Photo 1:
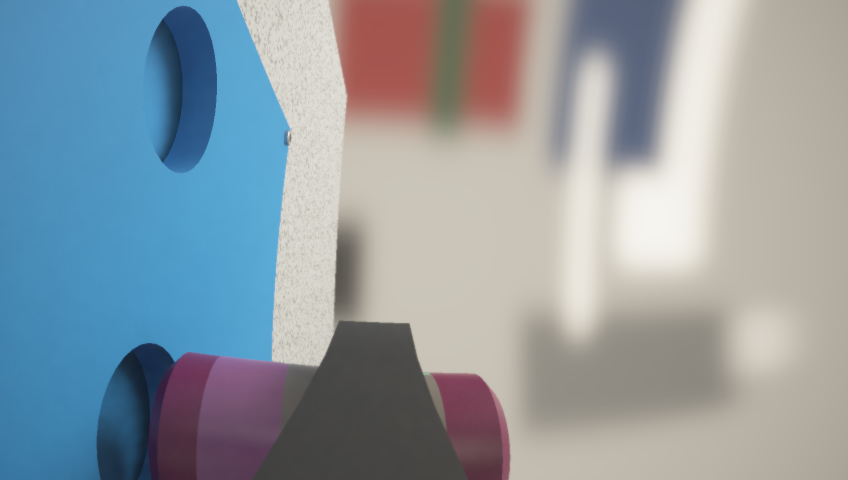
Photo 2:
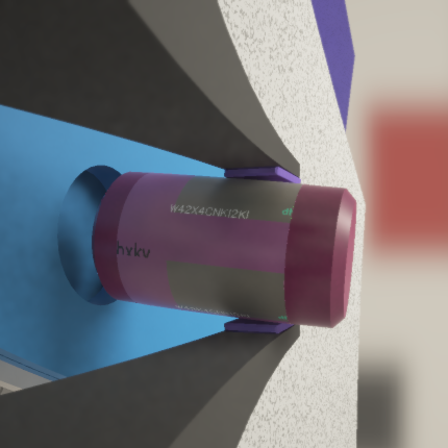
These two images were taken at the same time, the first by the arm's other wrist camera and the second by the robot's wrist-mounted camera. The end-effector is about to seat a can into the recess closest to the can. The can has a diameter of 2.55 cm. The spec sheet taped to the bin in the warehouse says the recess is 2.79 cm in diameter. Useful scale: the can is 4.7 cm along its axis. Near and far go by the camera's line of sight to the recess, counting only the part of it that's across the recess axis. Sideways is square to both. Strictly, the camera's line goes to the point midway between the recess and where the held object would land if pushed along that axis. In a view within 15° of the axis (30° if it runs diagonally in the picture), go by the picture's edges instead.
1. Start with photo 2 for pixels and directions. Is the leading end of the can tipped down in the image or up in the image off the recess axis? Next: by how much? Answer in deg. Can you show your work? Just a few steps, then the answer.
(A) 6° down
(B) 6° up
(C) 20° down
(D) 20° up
Leading end at [121, 235]
30 mm back along its center line: [258, 250]
If it were straight, that would be at [253, 233]
The difference has a component of 16.9 px down in the image
At about 5.57 px/mm, that's 16.9 / 5.57 = 3.0 mm
Its rear end leans asin(3.0 / 30) = 6° that way, so its leading end points up in the image
=> B

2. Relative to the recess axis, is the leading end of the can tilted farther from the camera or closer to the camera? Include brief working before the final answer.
Leading end at [121, 235]
30 mm back along its center line: [258, 250]
If it were straight, that would be at [253, 233]
The difference has a component of 6.6 px farther from the camera
At about 2.0 px/mm, that's 6.6 / 2.0 = 3.3 mm
Its rear end leans asin(3.3 / 30) = 6° that way, so its leading end points closer to the camera
=> Closer

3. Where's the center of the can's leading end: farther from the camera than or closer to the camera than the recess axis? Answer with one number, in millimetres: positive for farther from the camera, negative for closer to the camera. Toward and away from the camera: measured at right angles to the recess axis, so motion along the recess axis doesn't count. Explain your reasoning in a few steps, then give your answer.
Photo 2: leading end at [121, 235], recess at [104, 235]
Photo 1: leading end at [173, 433], recess at [149, 435]
Let g be the gap along the axis, d the offset away from photo 2's camera, and s the offset downward in photo 2
s ≈ 0.1 mm
In photo 2 it looks 3.6 mm out along the axis: 0.76 g + 0.65 d = 3.6
In photo 1 it looks -0.9 mm across the axis (down is positive): -0.73 d + 0.68 s = -0.9
Solving: g = 3.6 mm, d = 1.3 mm
=> 1.3
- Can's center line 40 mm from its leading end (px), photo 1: [437, 453]
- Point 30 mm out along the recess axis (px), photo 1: [347, 460]
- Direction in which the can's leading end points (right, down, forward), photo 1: [-0.97, -0.10, -0.22]
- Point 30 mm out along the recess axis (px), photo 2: [232, 233]
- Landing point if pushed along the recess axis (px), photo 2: [108, 235]
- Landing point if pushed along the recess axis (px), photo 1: [152, 429]
